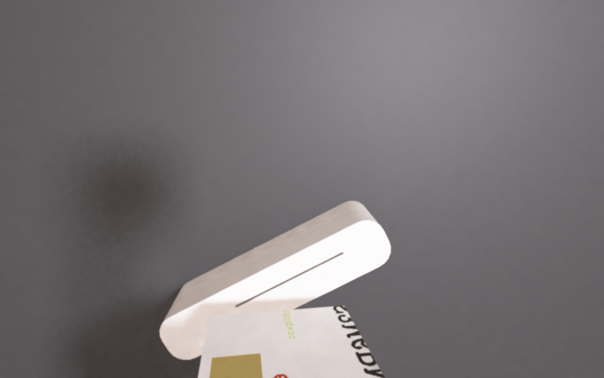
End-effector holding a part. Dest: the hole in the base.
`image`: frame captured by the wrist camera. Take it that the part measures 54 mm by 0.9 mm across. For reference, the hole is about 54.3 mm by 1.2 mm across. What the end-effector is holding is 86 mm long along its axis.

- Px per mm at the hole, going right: 2.3
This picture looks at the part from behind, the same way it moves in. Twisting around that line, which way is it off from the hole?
Clockwise.
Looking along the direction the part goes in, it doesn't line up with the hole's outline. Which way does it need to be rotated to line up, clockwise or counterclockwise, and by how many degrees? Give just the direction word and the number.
counterclockwise 27.1
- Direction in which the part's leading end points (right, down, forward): [-0.15, -0.16, 0.97]
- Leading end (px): [277, 311]
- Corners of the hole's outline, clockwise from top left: [236, 304], [340, 252], [341, 254], [237, 307]
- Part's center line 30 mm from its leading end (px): [286, 355]
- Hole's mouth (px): [288, 280]
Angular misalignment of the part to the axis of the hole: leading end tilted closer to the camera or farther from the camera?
Farther
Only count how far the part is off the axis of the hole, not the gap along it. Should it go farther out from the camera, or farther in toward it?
Farther in toward the camera, 4.4 mm.
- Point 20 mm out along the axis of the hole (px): [289, 302]
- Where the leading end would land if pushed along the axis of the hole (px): [278, 289]
